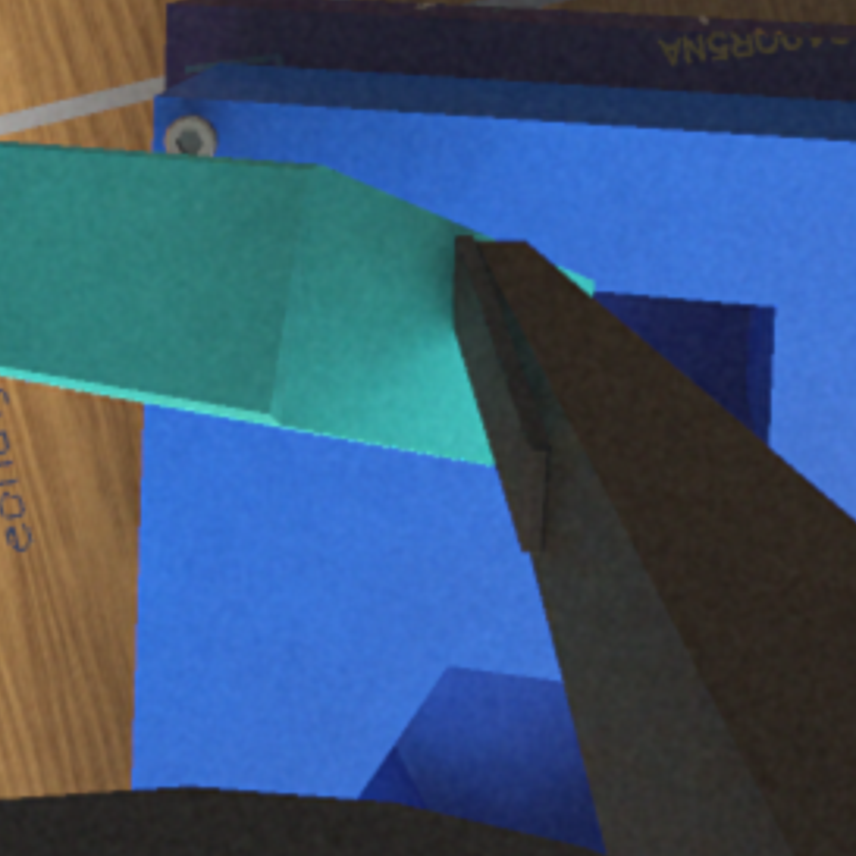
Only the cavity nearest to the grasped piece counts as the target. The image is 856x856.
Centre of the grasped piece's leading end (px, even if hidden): [381, 350]
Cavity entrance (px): [565, 371]
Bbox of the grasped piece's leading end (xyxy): [195, 247, 590, 473]
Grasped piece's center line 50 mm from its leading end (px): [114, 276]
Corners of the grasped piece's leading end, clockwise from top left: [222, 247], [590, 288], [570, 473], [195, 405]
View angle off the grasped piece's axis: 29.2°
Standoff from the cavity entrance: 28.8 mm
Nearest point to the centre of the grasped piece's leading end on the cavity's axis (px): [559, 446]
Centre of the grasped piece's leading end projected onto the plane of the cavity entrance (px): [409, 289]
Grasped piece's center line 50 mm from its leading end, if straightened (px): [304, 515]
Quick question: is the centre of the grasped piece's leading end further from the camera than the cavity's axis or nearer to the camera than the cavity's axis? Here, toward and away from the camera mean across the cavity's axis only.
Nearer
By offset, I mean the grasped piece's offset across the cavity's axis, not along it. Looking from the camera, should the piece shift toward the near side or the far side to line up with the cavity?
Far side
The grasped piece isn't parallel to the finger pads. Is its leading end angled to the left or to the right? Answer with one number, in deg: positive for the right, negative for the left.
34.2
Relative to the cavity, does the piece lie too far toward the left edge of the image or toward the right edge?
It lies too far toward the left edge.
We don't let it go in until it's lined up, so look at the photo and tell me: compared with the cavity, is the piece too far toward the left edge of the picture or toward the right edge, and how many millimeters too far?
Toward the left edge, 21.3 mm
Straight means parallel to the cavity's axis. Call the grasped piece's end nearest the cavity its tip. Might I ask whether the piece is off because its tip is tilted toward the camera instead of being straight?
No
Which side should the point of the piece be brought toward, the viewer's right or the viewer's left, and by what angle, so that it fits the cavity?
The viewer's left, 26.1°
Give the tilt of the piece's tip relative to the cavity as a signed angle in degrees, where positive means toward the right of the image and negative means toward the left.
+26.1°
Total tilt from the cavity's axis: 30.4°
